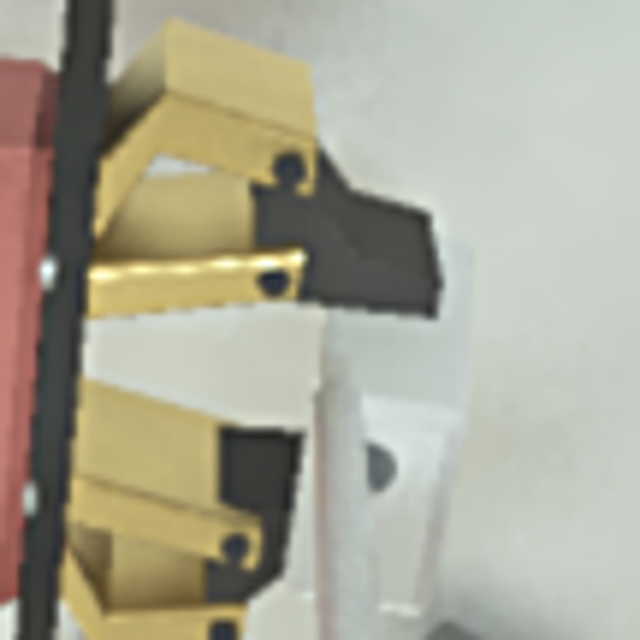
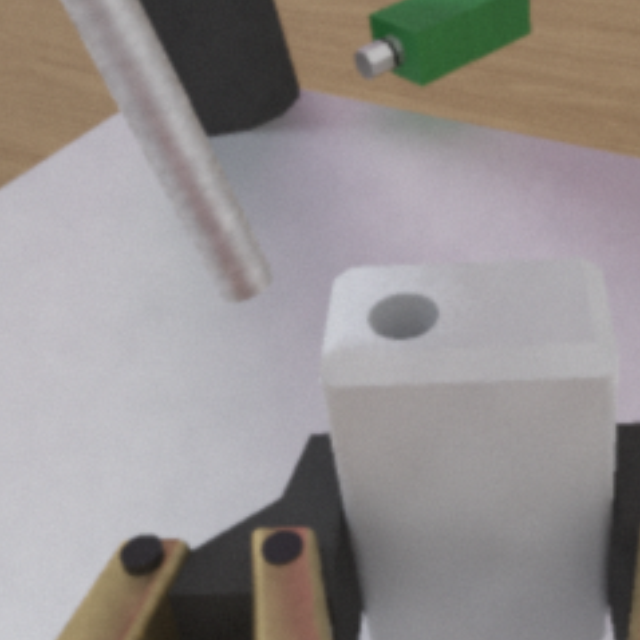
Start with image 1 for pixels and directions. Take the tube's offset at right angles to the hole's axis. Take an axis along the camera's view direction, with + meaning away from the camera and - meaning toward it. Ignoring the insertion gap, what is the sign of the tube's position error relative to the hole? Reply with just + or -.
-
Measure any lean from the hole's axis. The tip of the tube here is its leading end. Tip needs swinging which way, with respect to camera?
Toward the camera.
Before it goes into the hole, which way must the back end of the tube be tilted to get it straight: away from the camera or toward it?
The back end must be tilted 14° away from the camera.
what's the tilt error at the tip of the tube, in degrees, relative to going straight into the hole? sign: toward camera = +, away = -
-14°
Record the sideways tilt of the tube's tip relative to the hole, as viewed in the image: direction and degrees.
Left, 3°
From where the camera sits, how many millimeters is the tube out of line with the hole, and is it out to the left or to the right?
4.4 mm, to the left
